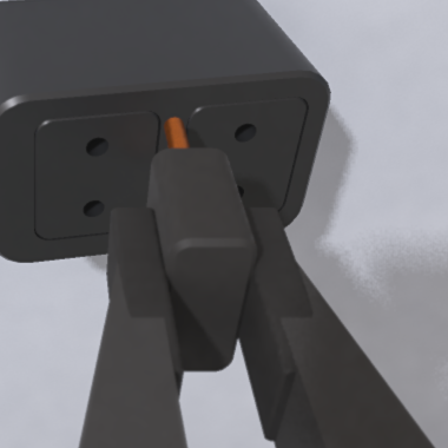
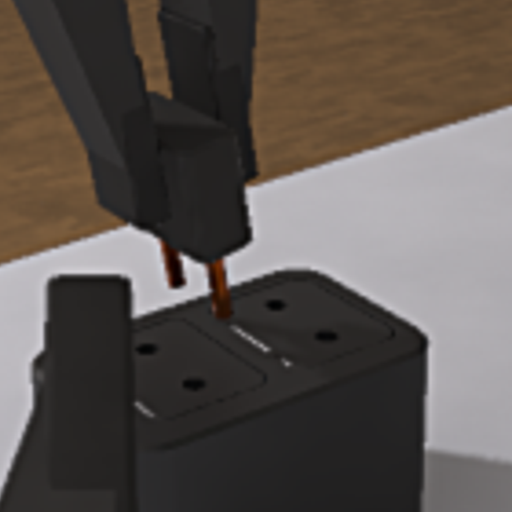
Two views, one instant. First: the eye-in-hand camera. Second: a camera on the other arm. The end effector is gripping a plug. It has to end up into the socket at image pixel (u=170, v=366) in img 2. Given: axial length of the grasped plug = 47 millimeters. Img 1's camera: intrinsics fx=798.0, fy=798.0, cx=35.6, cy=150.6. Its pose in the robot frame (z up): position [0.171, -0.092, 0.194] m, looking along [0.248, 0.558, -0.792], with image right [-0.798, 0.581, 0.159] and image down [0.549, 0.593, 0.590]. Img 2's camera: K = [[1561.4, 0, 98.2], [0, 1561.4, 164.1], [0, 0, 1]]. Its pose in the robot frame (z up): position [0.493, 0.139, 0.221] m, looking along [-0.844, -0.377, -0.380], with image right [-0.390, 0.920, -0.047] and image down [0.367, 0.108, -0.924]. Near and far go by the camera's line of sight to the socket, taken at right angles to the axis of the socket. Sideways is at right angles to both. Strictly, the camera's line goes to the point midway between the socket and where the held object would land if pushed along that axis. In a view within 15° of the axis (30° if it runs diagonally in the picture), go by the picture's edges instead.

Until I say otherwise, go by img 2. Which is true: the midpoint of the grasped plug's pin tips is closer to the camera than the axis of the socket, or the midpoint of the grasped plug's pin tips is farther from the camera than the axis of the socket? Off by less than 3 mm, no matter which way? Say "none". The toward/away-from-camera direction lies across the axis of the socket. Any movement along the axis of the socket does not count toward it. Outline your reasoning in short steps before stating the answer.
Img 2: leading end at x=200, y=300, socket at x=170, y=366
Img 1: leading end at x=169, y=158, socket at x=95, y=178
Let g be the gap along the axis, d the offset away from img 2's camera, and s the offset to the right in img 2
s ≈ 7.2 mm
In img 2 it looks 14.8 mm out along the axis: 0.87 g + 0.5 d - 0.01 s = 14.8
In img 1 it looks 1.2 mm out along the axis: 0.65 g - 0.48 d + 0.59 s = 1.2
Solving: g = 7.6 mm, d = 16.6 mm
Answer: Farther

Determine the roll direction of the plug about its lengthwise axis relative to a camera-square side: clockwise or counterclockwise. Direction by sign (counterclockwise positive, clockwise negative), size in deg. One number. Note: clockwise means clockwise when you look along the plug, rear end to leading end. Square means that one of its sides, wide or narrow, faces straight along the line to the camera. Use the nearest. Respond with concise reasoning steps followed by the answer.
Across its leading end, its midline runs from x=193, y=304 to x=207, y=296
Square to the camera, that would run from x=191, y=302 to x=209, y=298
So it's rolled about 29° counterclockwise
Answer: 29

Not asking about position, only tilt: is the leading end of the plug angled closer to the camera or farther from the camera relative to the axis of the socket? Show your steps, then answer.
If it were straight, the plug would be seen about 63° from end-on
It's seen about 58° from end-on
Its rear end leans 63 - 58 = 5° closer to the camera, so its leading end points farther from the camera
Answer: Farther

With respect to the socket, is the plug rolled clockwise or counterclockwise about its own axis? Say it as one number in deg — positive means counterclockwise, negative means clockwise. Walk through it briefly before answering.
Across its leading end, its midline runs from x=193, y=304 to x=207, y=296
Matched to the socket, that would run from x=193, y=304 to x=207, y=296
So it's rolled about 0°
Answer: 0

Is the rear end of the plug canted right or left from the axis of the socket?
Left

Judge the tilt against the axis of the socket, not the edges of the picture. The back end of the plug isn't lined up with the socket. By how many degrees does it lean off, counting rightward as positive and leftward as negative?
-8°
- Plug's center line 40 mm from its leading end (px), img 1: x=197, y=286
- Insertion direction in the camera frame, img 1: [-0.16, -0.59, 0.79]
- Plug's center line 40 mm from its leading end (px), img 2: x=171, y=146
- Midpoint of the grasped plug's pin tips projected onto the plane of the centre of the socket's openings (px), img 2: x=201, y=329
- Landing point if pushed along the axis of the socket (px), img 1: x=159, y=139

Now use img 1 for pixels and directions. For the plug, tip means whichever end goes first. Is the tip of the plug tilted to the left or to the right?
The tip is tilted to the right.

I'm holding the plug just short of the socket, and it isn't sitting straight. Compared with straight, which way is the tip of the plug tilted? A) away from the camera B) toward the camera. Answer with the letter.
A

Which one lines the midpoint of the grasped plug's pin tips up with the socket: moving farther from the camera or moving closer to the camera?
Farther

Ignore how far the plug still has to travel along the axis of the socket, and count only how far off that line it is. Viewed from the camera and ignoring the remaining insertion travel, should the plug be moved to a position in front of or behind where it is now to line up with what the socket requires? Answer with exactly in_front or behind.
behind
